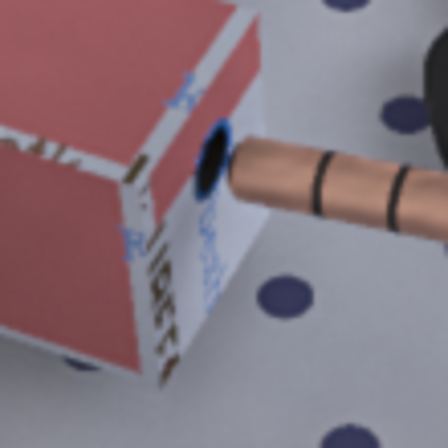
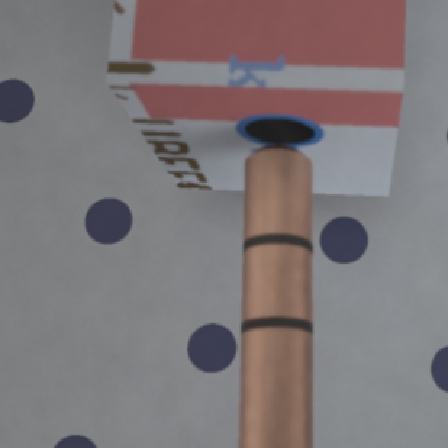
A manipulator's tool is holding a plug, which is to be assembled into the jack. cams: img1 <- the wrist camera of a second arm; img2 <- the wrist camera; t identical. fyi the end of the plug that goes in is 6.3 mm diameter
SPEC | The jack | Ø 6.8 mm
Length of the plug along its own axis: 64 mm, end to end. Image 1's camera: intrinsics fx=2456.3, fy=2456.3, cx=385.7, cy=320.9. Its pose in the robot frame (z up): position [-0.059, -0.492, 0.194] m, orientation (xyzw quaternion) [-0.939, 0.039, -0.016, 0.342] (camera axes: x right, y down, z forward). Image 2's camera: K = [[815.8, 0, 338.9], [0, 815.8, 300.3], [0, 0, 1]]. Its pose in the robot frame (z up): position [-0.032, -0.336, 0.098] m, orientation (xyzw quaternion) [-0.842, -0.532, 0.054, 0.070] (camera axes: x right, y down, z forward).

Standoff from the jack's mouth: 2.4 mm
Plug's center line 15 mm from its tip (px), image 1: (383, 195)
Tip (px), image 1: (235, 166)
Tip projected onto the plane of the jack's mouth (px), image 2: (280, 130)

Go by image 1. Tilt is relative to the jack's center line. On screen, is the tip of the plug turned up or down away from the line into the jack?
down

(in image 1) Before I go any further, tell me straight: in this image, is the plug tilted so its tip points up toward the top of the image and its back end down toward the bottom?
No
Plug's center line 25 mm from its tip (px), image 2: (276, 421)
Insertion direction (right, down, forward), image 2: [0.04, -0.98, 0.17]
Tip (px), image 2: (278, 155)

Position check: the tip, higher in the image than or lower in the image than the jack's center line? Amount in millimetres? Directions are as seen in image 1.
Higher, 0.1 mm
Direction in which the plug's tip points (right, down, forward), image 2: [-0.01, -0.96, 0.27]
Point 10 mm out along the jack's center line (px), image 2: (274, 233)

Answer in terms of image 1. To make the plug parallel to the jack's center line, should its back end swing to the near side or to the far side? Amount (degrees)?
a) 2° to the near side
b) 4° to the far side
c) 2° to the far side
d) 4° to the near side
c

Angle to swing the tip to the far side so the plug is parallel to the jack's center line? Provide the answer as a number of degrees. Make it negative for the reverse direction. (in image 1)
-2
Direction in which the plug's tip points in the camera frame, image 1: [-0.94, -0.20, 0.29]
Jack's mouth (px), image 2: (280, 131)
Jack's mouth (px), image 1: (212, 160)
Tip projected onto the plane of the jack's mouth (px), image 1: (212, 159)
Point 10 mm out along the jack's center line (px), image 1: (308, 190)
